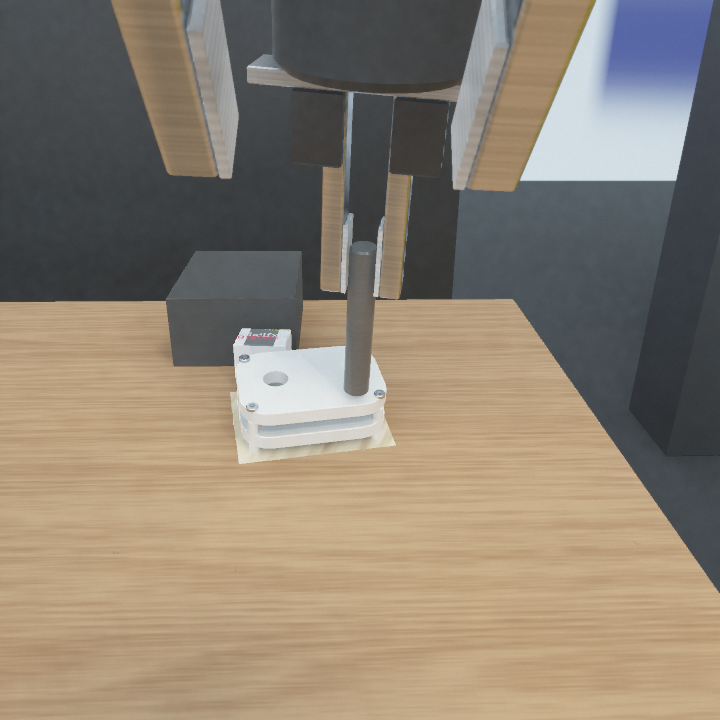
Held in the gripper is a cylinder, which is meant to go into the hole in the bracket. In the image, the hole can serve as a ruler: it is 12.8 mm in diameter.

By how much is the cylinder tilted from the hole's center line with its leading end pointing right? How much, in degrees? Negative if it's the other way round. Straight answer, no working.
0
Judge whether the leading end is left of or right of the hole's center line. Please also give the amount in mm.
right, 39.8 mm
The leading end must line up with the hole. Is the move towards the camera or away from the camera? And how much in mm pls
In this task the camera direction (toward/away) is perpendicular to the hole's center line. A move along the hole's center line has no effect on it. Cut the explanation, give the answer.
away, 12.0 mm
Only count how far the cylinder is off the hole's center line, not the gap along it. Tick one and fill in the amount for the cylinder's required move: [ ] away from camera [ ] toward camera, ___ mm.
Away from camera, 12.0 mm
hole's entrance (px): (275,378)
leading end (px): (356,389)
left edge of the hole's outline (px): (262,378)
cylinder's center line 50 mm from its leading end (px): (361,301)
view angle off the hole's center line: 53°
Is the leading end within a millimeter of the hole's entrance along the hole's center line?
no
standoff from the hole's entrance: 3.0 mm
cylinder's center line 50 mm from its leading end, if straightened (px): (361,300)
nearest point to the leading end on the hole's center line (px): (275,373)
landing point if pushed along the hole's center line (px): (355,394)
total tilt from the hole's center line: 1°
